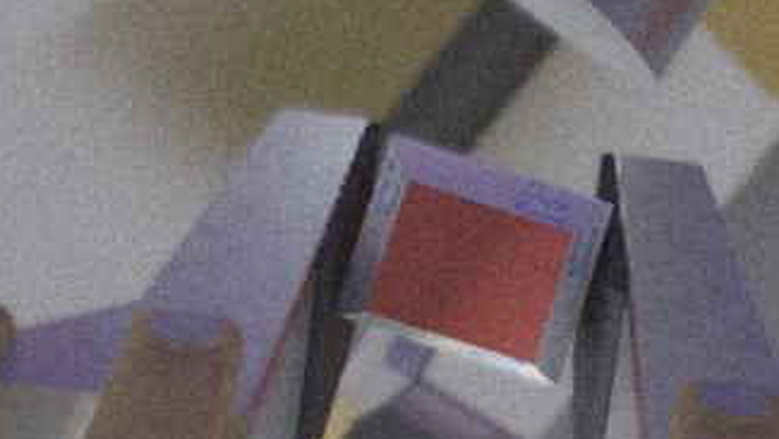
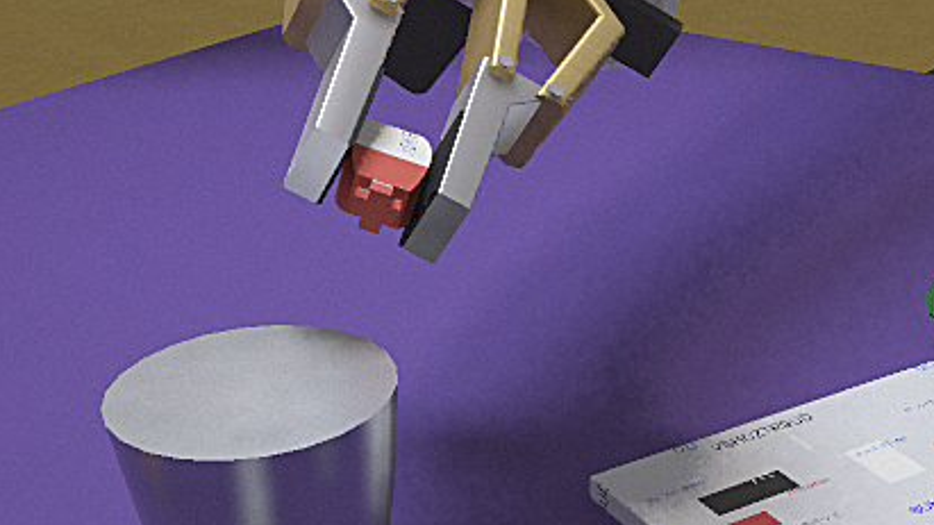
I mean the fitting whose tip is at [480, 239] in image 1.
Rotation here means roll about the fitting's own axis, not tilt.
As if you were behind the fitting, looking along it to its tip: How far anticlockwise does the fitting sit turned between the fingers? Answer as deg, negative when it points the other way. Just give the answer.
-10

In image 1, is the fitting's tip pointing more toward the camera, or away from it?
Away

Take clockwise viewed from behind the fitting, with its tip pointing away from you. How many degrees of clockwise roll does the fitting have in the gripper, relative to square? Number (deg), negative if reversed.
+10

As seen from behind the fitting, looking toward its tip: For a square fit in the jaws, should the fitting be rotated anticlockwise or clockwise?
Anticlockwise

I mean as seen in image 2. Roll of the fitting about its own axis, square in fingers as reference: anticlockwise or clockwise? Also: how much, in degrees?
Anticlockwise, 10 degrees
